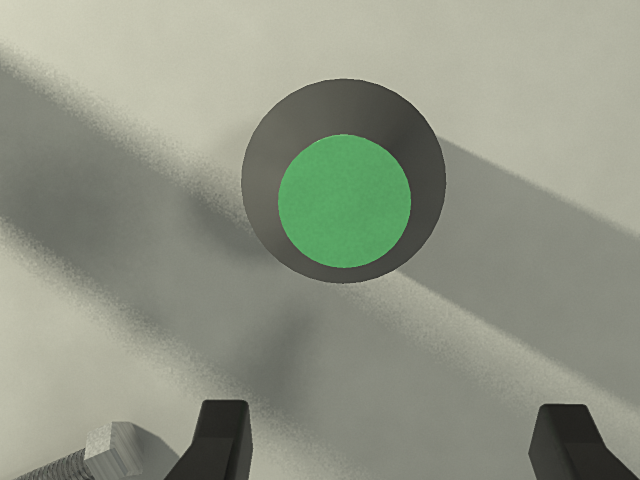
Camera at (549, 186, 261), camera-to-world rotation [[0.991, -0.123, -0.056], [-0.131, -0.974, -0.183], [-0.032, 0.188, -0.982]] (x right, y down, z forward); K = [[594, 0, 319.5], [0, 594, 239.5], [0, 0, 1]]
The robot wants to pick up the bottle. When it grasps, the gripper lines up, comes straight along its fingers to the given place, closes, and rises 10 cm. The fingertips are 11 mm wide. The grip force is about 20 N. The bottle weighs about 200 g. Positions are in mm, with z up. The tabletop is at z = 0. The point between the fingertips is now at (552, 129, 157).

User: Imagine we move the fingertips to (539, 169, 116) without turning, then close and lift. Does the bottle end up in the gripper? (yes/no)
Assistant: yes
